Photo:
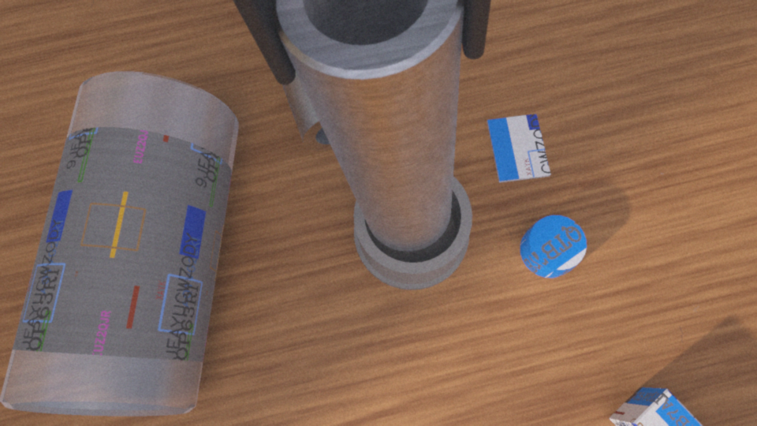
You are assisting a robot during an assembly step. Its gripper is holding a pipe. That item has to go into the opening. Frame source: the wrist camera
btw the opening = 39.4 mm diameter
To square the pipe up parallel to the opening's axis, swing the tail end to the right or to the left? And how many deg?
4 degrees right
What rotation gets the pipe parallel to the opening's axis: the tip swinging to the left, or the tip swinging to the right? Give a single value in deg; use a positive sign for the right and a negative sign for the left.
-4
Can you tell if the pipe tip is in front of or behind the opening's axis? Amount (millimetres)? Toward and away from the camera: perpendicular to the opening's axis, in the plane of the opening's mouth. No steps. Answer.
1.5 mm behind
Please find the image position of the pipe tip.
[408, 209]
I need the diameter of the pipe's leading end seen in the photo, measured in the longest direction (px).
85
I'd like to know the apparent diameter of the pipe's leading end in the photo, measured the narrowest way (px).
81
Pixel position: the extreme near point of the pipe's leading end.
[405, 251]
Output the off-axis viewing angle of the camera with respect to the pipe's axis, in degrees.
18
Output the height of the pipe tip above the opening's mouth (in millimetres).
2.3
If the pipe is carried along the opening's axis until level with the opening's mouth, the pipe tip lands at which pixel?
[407, 211]
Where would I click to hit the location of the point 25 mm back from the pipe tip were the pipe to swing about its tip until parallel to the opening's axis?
[408, 189]
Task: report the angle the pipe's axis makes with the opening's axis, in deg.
4
